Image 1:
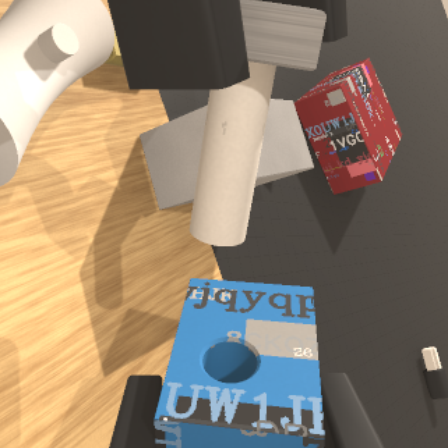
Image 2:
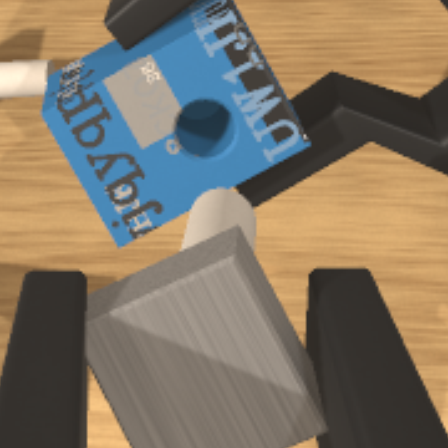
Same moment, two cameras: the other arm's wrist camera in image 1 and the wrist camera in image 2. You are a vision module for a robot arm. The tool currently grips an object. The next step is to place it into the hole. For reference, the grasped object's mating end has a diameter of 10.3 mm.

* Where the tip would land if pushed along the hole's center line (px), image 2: (205, 145)
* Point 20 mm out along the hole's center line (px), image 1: (229, 275)
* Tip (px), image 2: (222, 221)
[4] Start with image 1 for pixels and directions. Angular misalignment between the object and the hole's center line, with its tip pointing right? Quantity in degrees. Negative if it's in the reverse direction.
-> -9
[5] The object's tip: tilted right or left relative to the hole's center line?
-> Left
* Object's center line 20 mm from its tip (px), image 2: (212, 285)
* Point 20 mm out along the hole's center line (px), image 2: (217, 179)
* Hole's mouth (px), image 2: (205, 130)
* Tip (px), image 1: (217, 232)
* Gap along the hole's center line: 28.2 mm
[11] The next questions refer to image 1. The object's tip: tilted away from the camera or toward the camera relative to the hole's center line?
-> Toward
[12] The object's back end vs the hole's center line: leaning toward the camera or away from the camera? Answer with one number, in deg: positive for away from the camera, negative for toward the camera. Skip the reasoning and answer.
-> 7
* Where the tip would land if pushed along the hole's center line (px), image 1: (218, 352)
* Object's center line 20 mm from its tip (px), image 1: (234, 128)
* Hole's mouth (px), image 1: (229, 358)
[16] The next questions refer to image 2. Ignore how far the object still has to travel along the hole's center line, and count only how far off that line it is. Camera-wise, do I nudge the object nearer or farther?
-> nearer
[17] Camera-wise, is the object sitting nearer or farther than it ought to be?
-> farther
